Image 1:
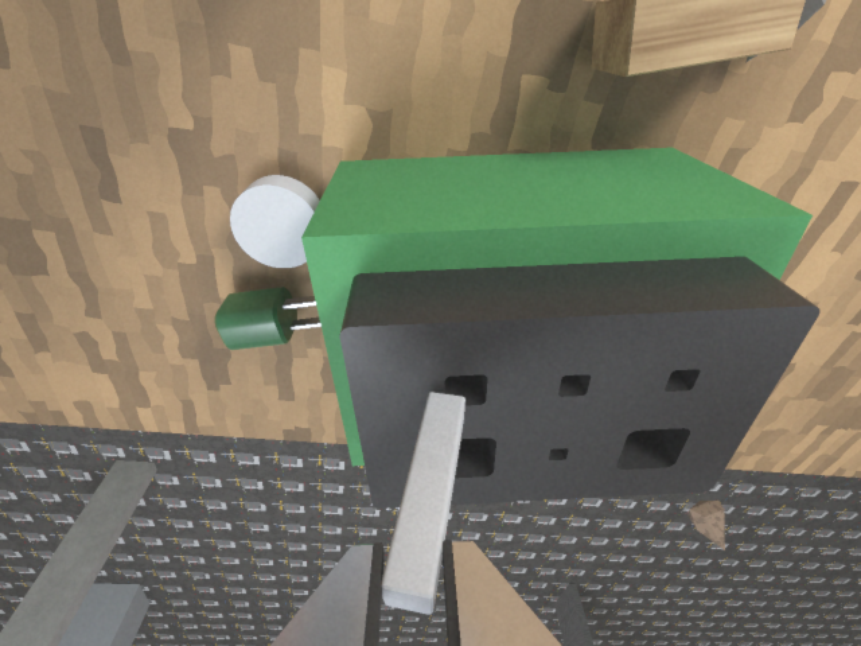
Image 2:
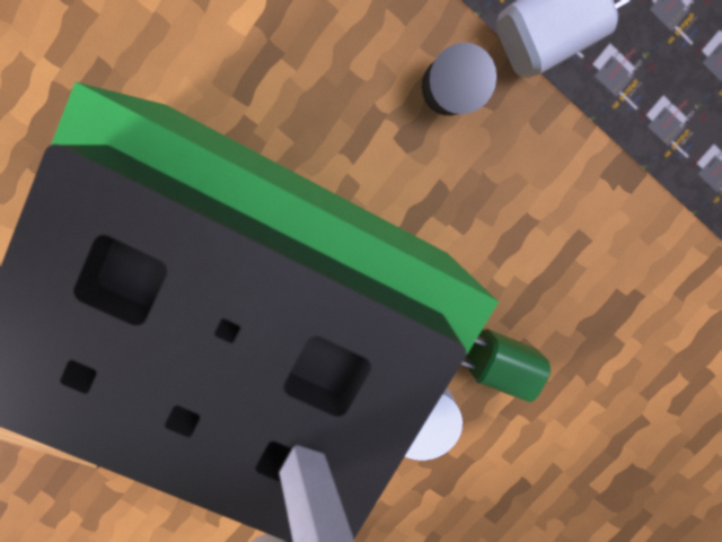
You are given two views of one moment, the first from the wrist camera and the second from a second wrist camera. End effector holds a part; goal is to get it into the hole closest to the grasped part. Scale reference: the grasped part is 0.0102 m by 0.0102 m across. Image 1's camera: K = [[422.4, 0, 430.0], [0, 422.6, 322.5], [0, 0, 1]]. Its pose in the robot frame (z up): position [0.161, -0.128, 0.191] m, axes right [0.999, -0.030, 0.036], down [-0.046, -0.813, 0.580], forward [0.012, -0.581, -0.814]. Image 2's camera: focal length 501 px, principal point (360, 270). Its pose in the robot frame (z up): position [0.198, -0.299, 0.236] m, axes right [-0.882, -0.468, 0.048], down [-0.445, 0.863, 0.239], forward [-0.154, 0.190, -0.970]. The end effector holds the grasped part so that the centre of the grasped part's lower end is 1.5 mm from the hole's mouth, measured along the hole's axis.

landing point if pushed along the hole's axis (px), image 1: (446, 401)
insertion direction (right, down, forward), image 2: [-0.05, -0.24, 0.97]
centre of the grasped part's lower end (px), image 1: (446, 405)
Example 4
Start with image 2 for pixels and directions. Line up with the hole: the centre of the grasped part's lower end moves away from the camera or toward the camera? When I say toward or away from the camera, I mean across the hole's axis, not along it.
away
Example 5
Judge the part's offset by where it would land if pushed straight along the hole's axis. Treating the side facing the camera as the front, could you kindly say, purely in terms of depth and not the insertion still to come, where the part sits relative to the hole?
In front of it
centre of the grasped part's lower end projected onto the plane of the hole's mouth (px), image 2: (302, 460)
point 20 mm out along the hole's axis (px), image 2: (271, 511)
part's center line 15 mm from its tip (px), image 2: (312, 499)
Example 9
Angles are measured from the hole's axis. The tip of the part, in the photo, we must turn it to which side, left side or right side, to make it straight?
right
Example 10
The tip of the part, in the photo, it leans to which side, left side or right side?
left
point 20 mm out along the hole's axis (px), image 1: (474, 450)
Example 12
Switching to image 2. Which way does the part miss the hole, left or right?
right
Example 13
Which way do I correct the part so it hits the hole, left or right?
left
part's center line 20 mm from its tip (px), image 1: (433, 468)
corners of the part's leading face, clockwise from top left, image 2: (295, 445), (323, 454), (308, 480), (280, 472)
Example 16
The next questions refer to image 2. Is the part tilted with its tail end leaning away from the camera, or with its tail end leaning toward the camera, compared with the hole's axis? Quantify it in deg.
0°
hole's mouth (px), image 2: (280, 462)
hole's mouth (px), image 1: (466, 391)
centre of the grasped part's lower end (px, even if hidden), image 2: (302, 463)
